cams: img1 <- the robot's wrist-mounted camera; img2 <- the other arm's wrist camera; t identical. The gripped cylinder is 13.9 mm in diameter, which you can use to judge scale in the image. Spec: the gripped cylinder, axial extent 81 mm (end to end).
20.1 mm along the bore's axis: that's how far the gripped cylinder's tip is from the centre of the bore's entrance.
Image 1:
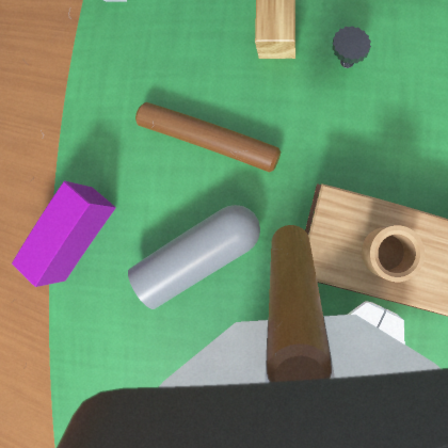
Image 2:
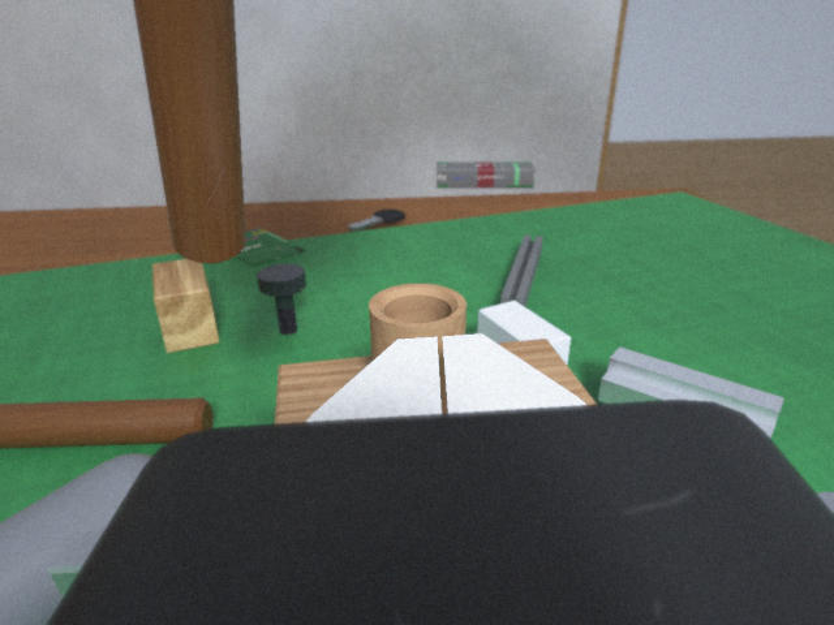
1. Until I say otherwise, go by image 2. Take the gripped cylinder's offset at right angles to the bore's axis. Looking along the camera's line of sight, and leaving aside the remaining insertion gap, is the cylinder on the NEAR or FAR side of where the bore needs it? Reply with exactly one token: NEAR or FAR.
NEAR
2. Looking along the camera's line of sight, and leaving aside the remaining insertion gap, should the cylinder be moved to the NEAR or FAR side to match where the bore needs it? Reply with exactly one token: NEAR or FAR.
FAR
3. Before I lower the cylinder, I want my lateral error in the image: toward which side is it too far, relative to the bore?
The left.
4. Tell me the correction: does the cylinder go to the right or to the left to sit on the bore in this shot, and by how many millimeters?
To the right, 44 millimeters
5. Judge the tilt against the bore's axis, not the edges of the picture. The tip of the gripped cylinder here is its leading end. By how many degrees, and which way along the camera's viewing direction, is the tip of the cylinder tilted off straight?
19° away from the camera
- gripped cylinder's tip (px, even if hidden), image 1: (290, 241)
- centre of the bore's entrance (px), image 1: (397, 253)
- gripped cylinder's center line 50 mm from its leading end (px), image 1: (295, 306)
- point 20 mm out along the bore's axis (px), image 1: (408, 255)
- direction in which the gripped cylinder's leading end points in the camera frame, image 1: [0.00, -0.46, 0.89]
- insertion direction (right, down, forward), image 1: [0.05, -0.12, 0.99]
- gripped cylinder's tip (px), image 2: (210, 247)
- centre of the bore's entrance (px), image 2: (417, 303)
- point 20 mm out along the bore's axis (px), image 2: (416, 224)
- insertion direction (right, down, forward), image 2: [0.01, 0.89, 0.46]
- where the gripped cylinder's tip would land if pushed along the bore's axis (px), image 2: (226, 333)
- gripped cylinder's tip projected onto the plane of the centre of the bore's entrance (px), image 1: (291, 241)
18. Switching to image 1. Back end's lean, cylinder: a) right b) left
a
